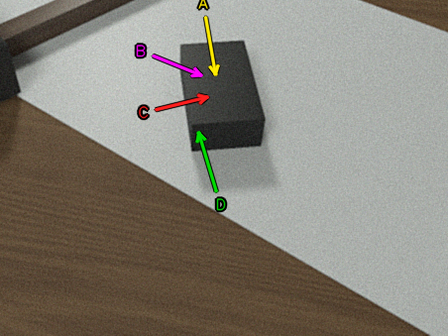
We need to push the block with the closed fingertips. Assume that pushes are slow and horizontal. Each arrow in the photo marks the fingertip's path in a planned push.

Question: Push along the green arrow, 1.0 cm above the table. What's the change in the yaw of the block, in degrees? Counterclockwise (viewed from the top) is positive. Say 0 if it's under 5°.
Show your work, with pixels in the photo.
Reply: The push goes from (216, 191) to (198, 132).
In the photo, it goes mostly up.
The center of mass is at (218, 93). Projected to the push's height, it's at (218, 98).
The push's line passes left of the center of mass.
Pushing up, left of the center of mass, turns it clockwise.
Answer: -10
